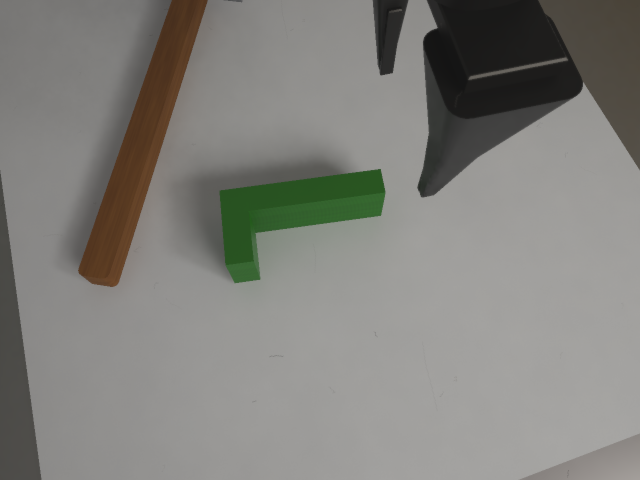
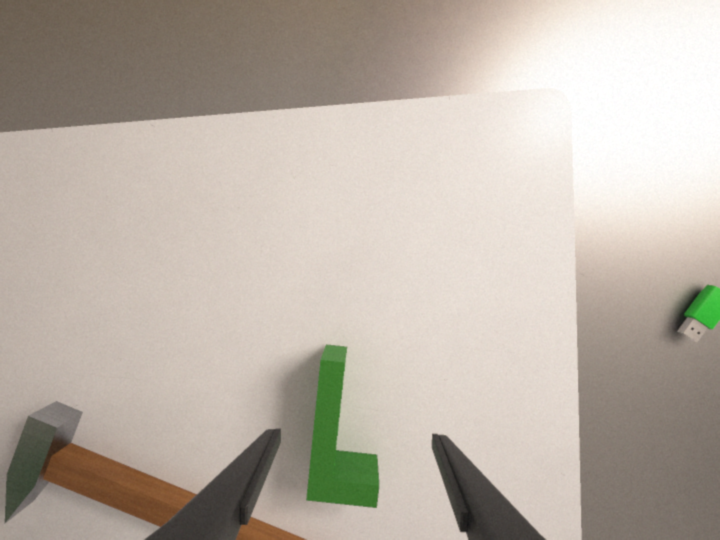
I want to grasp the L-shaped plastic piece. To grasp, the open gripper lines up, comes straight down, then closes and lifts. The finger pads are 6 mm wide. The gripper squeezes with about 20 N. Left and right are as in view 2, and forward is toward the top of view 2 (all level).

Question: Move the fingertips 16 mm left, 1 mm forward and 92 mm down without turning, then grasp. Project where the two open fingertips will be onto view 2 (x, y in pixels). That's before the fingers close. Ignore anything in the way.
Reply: [291, 352] and [377, 354]

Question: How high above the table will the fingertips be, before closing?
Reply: 14 mm

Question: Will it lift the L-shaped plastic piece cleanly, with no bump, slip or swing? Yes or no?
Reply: Yes

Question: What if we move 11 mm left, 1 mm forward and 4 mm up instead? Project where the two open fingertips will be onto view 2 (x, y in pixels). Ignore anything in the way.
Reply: [247, 439] and [402, 444]

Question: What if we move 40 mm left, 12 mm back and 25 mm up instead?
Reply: [133, 519] and [318, 526]

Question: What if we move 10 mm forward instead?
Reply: [280, 409] and [431, 414]
